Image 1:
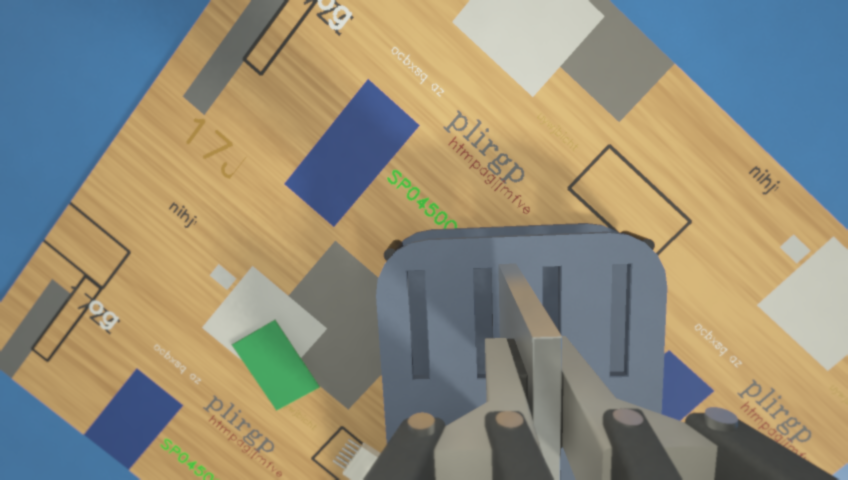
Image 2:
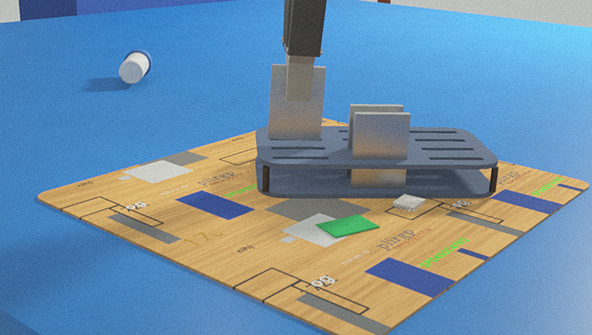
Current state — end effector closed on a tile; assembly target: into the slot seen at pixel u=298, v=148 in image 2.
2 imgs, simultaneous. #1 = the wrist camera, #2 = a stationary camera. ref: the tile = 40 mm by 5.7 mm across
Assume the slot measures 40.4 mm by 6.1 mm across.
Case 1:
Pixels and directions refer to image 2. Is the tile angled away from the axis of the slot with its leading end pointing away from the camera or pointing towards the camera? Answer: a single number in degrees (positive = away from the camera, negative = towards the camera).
-1

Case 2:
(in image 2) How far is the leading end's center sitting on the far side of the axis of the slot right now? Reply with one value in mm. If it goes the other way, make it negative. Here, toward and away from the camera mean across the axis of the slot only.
7.4

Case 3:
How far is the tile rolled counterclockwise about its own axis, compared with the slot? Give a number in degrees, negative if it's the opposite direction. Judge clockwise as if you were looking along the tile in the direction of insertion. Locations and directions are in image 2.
0

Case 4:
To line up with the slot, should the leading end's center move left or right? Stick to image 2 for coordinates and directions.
Right

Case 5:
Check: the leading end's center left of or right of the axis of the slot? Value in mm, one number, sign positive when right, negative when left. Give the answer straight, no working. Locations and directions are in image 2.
-3.7
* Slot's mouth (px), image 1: [484, 324]
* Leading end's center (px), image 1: [508, 320]
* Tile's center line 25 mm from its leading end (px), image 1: [520, 355]
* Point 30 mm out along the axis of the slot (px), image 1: [492, 363]
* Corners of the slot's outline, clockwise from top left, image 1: [473, 269], [491, 268], [494, 378], [477, 378]
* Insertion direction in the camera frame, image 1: [0.06, -0.17, 0.98]
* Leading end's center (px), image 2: [293, 139]
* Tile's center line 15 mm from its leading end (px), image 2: [295, 120]
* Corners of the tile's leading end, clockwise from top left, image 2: [267, 136], [319, 139], [320, 141], [267, 139]
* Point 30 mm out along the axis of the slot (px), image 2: [299, 109]
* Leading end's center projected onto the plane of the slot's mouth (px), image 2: [293, 145]
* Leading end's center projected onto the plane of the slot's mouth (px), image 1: [506, 316]

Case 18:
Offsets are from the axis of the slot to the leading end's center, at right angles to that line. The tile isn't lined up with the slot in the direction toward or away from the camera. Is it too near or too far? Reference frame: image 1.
Too near

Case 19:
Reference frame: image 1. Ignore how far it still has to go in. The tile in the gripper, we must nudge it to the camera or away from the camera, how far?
Away from the camera, 1.1 mm.
